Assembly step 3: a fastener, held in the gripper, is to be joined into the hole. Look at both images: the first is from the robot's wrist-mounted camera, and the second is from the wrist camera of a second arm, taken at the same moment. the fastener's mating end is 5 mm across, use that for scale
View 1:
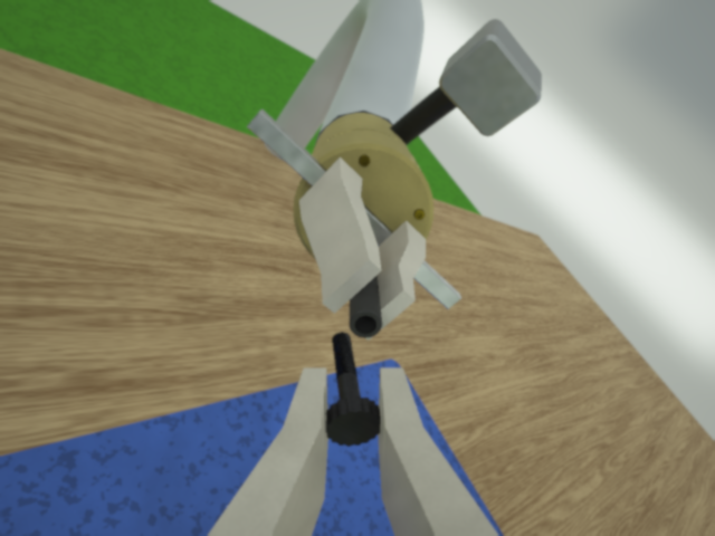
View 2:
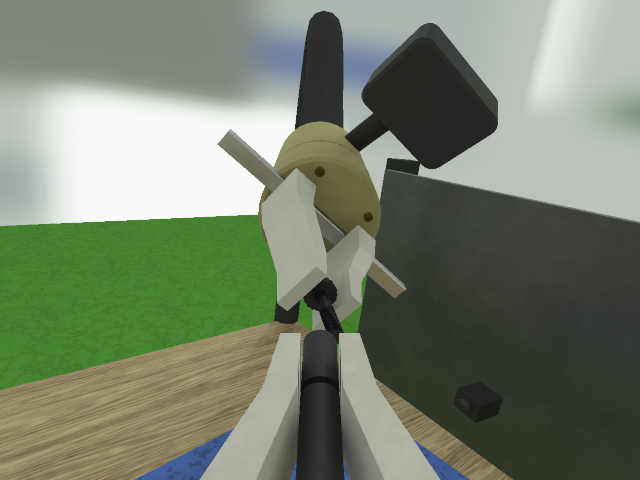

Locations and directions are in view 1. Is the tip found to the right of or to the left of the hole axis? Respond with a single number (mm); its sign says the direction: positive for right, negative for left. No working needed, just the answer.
-6.5

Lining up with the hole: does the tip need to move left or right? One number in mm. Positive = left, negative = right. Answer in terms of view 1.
-6.5

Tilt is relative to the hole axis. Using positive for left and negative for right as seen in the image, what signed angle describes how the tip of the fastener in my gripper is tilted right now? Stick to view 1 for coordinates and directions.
7°

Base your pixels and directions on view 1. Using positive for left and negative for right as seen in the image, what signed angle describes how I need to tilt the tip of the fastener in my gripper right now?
-7°

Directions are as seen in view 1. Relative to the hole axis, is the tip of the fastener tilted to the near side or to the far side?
Near side

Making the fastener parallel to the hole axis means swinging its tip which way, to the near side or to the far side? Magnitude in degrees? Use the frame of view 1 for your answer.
9° to the far side

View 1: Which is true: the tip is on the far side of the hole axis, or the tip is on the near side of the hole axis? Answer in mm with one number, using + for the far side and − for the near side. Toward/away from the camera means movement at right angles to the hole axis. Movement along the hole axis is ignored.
-0.5

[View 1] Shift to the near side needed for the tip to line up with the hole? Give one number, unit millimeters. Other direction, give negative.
-0.5

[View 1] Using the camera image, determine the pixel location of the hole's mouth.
(365, 325)

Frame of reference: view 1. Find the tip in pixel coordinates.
(341, 338)

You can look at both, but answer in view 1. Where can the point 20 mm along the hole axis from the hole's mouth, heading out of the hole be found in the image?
(367, 372)

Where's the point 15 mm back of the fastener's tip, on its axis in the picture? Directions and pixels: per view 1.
(347, 384)

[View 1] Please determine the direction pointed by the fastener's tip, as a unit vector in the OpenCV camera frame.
[-0.13, -0.57, 0.81]

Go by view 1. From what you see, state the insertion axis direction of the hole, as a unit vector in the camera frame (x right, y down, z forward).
[-0.01, -0.44, 0.90]

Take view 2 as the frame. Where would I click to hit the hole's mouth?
(320, 342)

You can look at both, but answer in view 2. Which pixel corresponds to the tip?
(337, 337)

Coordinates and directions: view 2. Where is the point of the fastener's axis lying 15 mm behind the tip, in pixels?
(326, 309)

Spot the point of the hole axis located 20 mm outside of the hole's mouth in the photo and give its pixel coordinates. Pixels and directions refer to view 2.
(320, 300)

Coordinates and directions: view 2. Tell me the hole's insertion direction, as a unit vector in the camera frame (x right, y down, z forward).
[0.00, 0.43, -0.90]

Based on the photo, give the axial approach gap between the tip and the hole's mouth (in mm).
7.0

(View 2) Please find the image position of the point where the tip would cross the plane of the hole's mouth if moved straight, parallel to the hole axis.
(338, 353)

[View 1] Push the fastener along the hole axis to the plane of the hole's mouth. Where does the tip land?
(341, 323)

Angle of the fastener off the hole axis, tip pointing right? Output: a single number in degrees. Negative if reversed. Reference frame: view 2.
12

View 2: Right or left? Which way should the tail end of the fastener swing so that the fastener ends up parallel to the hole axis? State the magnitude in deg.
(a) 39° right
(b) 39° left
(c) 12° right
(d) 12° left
c
